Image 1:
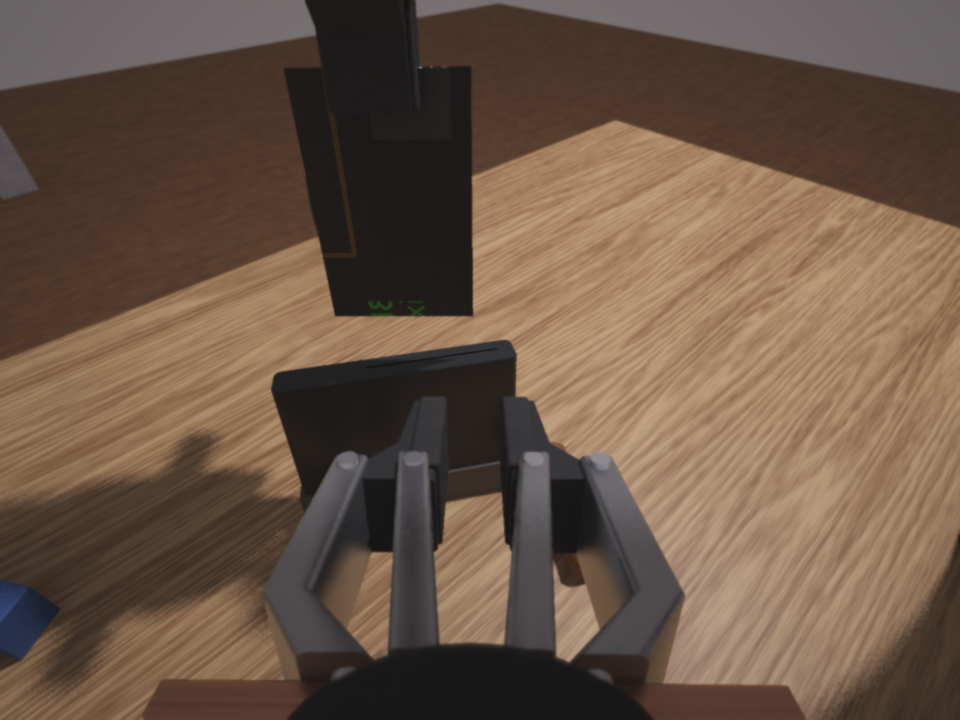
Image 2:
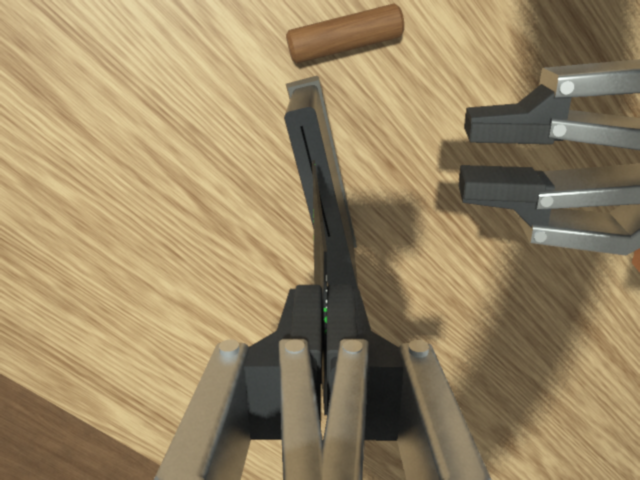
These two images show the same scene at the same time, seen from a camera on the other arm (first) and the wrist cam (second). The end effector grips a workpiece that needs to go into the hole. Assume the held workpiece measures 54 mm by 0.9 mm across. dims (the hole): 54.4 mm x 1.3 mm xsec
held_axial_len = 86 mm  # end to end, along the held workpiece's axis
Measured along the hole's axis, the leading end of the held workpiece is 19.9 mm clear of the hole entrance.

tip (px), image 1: [404, 316]
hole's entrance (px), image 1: [432, 358]
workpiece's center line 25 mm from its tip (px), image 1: [397, 258]
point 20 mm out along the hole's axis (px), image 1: [429, 316]
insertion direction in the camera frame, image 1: [0.03, 0.82, 0.57]
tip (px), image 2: [314, 221]
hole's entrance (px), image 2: [316, 184]
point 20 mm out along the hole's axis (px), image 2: [315, 200]
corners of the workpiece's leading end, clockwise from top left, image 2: [312, 163], [314, 163], [315, 274], [313, 274]
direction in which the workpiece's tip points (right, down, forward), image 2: [-0.05, -0.41, 0.91]
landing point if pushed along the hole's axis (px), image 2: [315, 204]
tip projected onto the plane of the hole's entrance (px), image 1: [409, 357]

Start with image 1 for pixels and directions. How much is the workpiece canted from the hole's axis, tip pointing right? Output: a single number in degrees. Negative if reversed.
-1

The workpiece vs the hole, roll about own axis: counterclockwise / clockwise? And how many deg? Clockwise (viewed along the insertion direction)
13° clockwise

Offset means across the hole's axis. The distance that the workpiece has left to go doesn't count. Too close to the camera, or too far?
Too far.

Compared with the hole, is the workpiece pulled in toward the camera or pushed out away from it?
Pushed out

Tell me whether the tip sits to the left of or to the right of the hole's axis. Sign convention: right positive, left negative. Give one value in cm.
-0.97

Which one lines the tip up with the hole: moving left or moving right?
right

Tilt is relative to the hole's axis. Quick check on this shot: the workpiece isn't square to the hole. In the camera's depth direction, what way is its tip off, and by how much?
Away from the camera, 4°

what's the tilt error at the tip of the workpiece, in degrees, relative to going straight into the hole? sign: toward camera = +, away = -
-4°
